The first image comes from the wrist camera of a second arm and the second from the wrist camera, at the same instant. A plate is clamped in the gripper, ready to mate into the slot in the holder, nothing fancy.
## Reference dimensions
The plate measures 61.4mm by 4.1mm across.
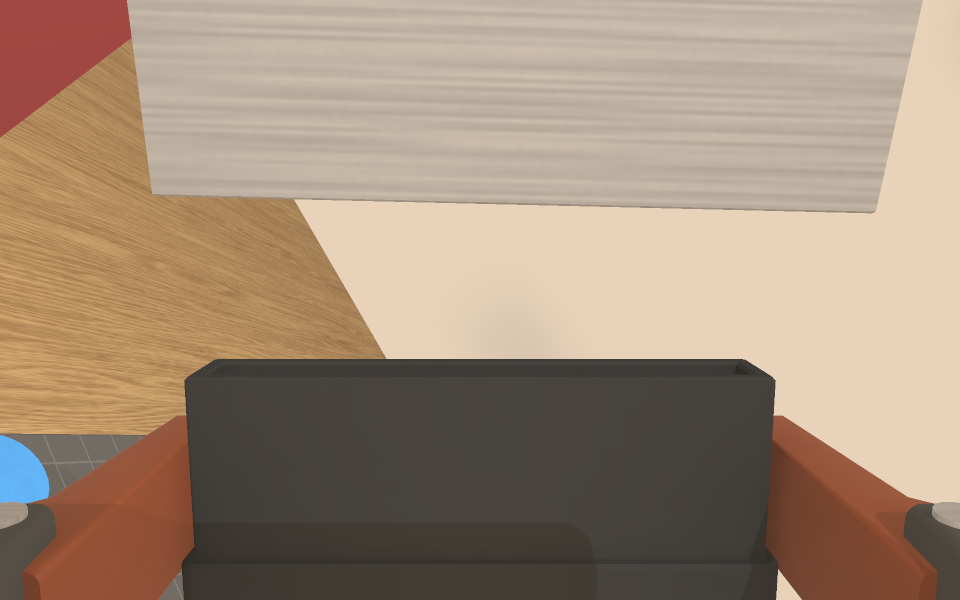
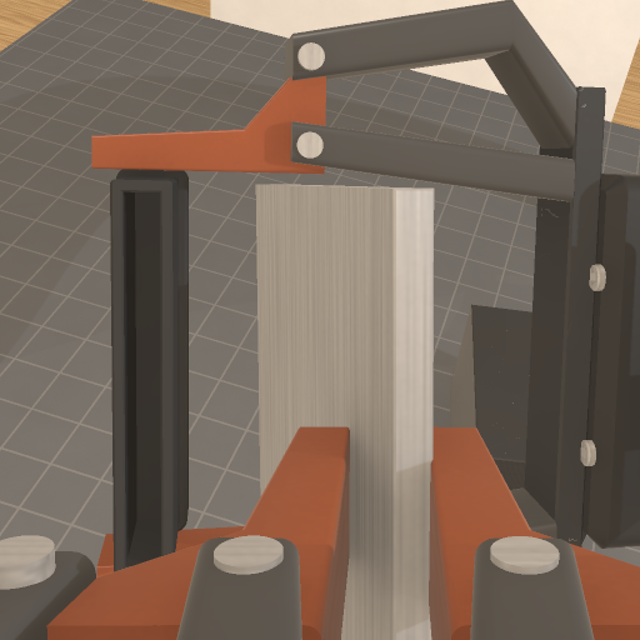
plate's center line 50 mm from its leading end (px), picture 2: (405, 506)
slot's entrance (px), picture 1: (480, 367)

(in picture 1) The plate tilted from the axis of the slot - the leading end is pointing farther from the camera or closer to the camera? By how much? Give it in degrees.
farther, 12°

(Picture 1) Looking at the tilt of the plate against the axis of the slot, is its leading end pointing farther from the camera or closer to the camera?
farther
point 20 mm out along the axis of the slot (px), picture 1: (480, 198)
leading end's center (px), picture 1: (517, 200)
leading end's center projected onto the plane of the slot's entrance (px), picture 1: (515, 420)
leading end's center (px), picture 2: (272, 393)
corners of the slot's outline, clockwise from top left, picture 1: (206, 373), (223, 362), (736, 362), (753, 373)
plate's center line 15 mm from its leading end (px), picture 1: (525, 16)
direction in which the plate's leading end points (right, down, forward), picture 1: [-0.03, 0.94, 0.35]

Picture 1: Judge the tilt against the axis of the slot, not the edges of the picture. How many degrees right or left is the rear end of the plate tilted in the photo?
2° right.

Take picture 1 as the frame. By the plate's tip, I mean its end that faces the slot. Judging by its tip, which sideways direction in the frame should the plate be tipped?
Right

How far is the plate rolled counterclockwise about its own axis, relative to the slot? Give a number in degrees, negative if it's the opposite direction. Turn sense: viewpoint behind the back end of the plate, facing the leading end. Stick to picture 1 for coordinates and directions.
1

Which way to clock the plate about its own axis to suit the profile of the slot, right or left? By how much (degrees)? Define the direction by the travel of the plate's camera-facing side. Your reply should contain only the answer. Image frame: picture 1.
left, 1°
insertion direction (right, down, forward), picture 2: [-0.20, -0.12, 0.97]
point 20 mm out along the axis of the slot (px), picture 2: (130, 418)
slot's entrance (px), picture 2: (142, 384)

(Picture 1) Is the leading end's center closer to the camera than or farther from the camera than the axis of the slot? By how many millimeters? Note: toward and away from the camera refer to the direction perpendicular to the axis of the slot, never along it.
closer, 20 mm

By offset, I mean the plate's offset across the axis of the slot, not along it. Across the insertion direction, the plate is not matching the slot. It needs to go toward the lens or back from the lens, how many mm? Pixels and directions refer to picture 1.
Back from the lens, 20 mm.

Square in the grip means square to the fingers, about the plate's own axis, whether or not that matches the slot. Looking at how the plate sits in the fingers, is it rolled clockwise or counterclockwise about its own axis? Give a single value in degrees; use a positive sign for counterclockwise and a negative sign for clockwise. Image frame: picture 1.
1
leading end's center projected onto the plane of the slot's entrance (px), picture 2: (266, 362)
